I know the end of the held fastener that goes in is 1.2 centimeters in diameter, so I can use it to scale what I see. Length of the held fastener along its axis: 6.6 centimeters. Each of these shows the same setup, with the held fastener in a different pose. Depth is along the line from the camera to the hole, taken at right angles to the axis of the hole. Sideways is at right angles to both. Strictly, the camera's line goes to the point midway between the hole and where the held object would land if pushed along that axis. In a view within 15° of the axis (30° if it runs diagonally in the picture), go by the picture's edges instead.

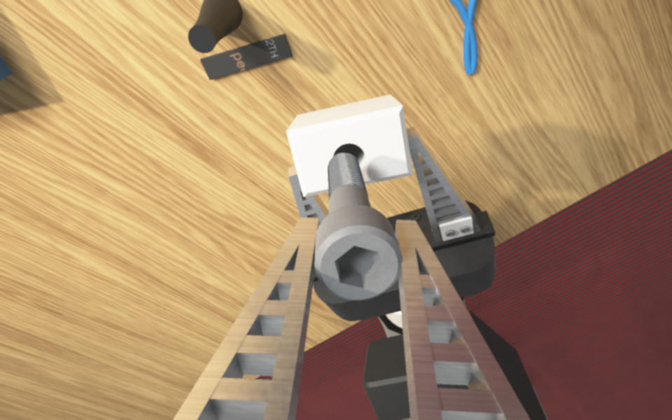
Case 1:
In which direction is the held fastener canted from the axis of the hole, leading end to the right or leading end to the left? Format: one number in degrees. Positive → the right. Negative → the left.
-3
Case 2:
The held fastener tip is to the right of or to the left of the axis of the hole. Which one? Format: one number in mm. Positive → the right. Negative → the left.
-2
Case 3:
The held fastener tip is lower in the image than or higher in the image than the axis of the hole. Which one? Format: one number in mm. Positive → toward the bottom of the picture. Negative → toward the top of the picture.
0
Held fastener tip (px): (343, 167)
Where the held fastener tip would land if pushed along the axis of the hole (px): (343, 159)
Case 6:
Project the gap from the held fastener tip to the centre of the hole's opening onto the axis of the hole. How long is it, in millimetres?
Hard to tell from nearly end-on: roughly 8 to 25 mm. A side view would settle it.

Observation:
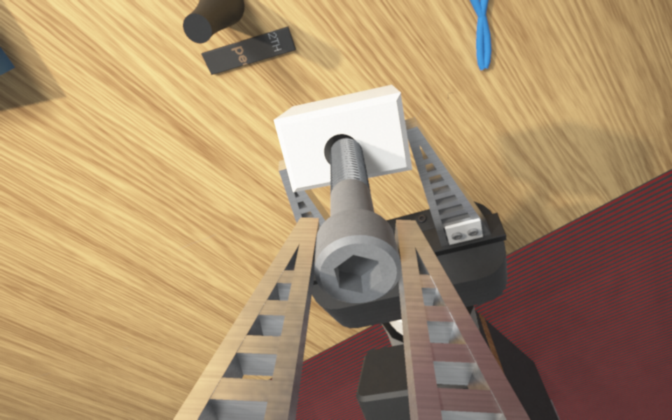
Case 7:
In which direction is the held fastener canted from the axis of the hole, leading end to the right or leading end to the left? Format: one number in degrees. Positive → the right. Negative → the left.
-4
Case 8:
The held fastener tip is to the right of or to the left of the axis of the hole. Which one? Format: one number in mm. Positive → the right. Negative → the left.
2
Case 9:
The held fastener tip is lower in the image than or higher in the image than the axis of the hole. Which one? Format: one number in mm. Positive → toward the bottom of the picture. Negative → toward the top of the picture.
0
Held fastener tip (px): (346, 153)
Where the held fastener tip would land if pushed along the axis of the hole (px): (346, 152)
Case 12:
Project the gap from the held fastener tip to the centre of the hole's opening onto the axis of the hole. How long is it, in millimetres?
Hard to tell from nearly end-on: roughly 0 to 13 mm. A side view would settle it.

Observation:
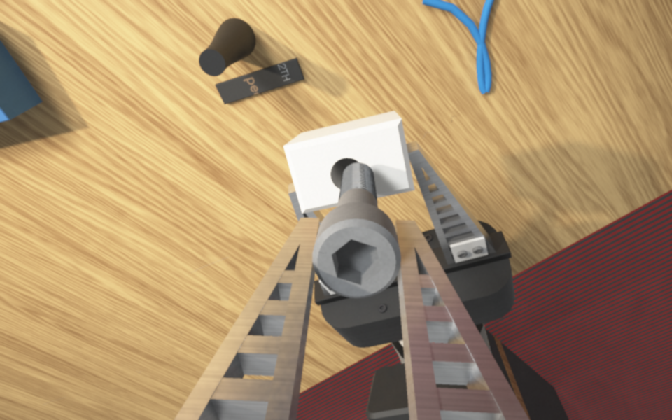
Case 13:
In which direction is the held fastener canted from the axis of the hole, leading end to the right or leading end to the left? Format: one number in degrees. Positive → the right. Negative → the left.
-1
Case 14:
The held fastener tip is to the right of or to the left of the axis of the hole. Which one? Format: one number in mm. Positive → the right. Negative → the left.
4
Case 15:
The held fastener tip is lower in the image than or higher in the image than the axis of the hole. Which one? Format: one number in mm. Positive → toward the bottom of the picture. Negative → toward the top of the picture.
0
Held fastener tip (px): (358, 177)
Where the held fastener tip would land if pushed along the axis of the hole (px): (358, 174)
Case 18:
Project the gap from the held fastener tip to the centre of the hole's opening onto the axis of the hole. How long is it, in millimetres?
Hard to tell from nearly end-on: roughly 2 to 18 mm. A side view would settle it.

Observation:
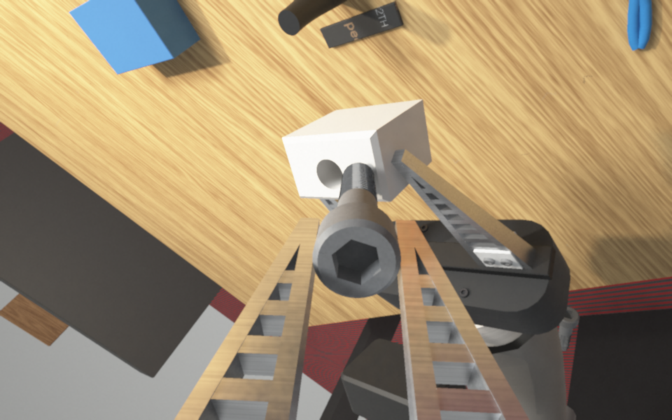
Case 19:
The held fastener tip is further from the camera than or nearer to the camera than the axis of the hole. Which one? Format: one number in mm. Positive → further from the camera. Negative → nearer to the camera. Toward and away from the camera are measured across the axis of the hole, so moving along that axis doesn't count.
-14
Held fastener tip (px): (358, 177)
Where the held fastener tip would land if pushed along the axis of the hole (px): (362, 174)
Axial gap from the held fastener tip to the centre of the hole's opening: 3 mm

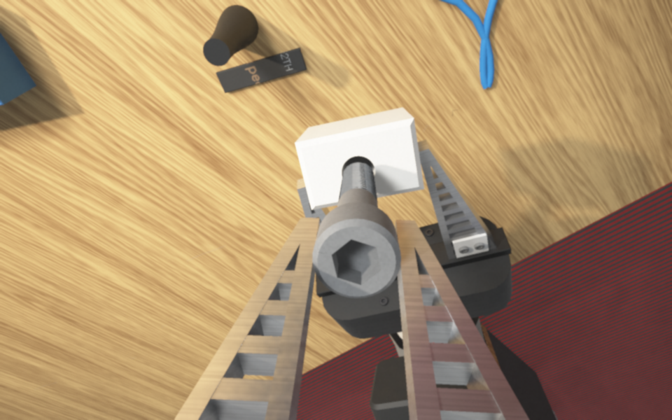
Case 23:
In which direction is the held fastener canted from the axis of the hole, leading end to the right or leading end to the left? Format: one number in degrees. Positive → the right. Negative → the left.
0
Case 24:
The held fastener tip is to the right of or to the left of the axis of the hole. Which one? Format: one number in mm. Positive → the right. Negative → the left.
0
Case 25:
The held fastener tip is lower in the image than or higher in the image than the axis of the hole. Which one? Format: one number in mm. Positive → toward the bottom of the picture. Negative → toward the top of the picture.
0
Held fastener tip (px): (358, 177)
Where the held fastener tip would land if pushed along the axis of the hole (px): (358, 172)
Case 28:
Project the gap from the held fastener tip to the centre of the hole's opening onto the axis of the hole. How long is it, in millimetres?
Hard to tell from nearly end-on: roughly 3 to 20 mm. A side view would settle it.

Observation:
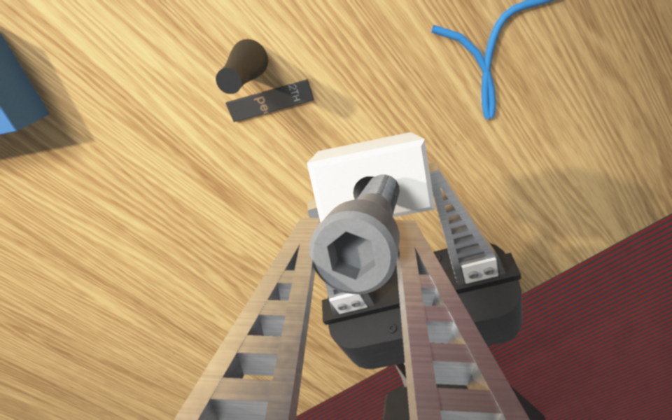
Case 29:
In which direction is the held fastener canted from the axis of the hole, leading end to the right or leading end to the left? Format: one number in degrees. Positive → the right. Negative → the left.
9
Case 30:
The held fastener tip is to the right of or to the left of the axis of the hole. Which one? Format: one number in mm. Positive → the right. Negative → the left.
5
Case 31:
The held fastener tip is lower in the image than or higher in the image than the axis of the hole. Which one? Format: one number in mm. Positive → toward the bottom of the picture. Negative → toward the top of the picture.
-3
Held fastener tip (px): (383, 189)
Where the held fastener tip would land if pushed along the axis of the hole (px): (382, 185)
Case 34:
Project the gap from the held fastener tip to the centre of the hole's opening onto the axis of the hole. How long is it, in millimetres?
Hard to tell from nearly end-on: roughly 3 to 19 mm. A side view would settle it.

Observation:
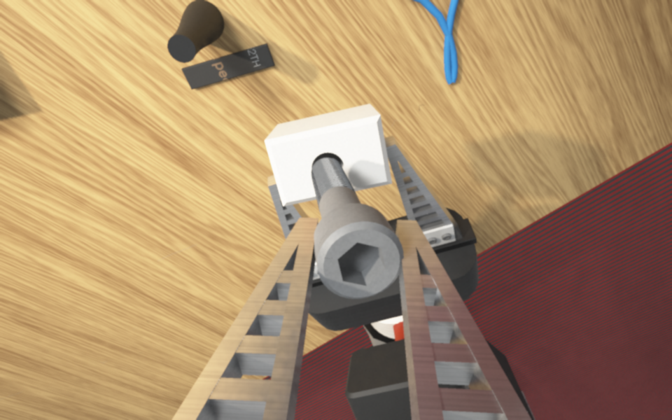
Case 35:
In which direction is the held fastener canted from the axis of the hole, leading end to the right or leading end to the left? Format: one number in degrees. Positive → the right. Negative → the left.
-7
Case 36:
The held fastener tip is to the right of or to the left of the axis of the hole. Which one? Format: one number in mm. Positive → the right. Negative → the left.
0
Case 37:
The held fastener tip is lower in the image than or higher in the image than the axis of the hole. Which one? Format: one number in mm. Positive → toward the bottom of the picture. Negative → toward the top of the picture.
-1
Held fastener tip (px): (326, 172)
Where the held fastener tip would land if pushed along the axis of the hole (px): (326, 165)
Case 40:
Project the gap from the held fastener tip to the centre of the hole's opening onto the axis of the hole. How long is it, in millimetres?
Hard to tell from nearly end-on: roughly 7 to 24 mm. A side view would settle it.

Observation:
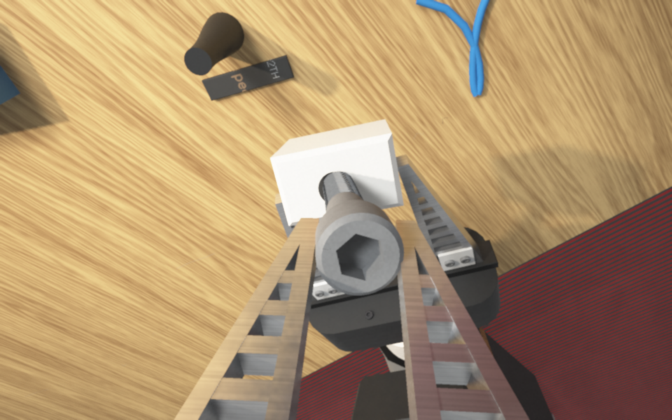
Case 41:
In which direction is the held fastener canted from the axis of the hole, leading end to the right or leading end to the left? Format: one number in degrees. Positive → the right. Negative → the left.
-6
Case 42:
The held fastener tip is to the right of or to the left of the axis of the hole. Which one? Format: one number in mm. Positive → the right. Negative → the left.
1
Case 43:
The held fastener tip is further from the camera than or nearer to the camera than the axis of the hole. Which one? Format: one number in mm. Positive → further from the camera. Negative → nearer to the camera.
-1
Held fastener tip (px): (338, 186)
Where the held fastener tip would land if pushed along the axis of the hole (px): (338, 185)
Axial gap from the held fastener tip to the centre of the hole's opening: 1 mm
